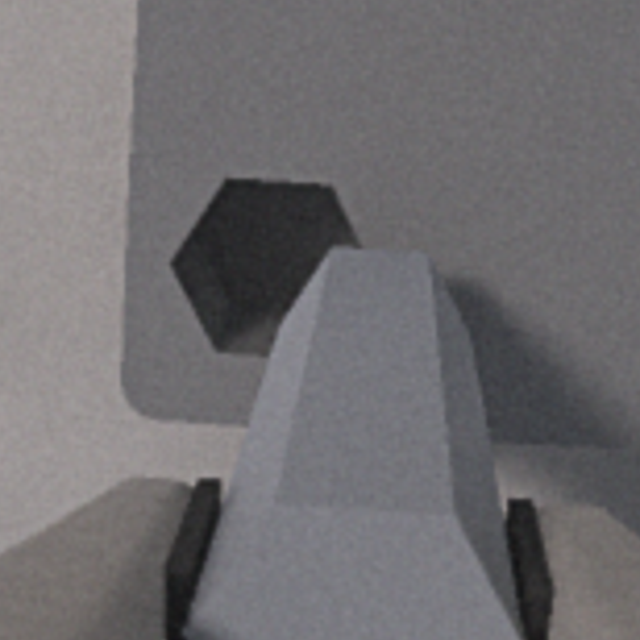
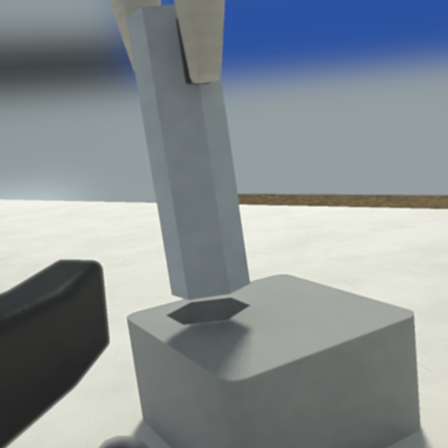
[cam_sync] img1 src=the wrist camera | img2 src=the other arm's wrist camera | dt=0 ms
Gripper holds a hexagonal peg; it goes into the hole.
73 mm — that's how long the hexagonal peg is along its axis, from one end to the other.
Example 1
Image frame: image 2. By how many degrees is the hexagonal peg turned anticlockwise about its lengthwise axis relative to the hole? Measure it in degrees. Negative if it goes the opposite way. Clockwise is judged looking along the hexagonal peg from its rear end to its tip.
1

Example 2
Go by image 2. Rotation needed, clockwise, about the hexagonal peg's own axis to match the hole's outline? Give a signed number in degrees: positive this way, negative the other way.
1

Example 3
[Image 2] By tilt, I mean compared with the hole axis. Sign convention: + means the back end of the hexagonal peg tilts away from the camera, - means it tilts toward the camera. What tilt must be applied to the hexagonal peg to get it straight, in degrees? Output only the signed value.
-3

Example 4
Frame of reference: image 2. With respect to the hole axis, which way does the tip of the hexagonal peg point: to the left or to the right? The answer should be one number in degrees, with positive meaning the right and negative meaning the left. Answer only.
1

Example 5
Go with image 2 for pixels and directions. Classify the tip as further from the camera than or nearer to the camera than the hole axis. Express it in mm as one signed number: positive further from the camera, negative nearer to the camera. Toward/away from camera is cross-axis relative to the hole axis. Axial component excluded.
-13

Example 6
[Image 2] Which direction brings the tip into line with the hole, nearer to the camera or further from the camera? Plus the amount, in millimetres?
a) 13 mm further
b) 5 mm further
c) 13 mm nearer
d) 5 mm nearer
a

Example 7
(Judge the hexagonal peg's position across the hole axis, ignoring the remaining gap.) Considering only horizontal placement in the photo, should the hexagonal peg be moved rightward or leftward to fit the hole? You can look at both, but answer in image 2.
It should be moved leftward.

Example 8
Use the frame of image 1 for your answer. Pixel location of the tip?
(375, 330)

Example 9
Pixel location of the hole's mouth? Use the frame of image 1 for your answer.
(272, 270)

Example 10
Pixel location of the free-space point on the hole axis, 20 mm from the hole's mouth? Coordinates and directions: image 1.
(267, 314)

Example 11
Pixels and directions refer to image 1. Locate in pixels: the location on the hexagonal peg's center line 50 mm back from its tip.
(364, 503)

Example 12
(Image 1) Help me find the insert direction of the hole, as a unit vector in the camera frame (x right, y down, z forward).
[-0.02, -0.22, 0.97]

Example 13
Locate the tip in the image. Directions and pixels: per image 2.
(211, 289)

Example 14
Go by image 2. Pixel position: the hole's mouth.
(208, 310)

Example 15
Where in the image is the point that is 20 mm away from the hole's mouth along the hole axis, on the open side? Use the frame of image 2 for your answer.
(200, 245)

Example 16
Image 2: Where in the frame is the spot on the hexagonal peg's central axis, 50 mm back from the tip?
(183, 104)

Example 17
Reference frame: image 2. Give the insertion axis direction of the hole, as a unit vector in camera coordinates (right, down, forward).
[0.08, 0.98, 0.20]

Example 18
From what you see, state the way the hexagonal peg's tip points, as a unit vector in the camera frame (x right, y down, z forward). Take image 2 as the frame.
[0.12, 0.98, 0.15]

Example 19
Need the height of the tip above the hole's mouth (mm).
10 mm

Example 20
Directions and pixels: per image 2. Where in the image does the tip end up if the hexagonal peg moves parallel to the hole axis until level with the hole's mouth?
(215, 322)

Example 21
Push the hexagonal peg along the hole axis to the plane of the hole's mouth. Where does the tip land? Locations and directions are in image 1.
(371, 307)

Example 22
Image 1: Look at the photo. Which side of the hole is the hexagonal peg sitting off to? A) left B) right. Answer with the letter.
B

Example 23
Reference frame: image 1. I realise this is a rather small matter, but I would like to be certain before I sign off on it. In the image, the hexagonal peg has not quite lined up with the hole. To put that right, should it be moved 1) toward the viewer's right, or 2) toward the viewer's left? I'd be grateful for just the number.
2
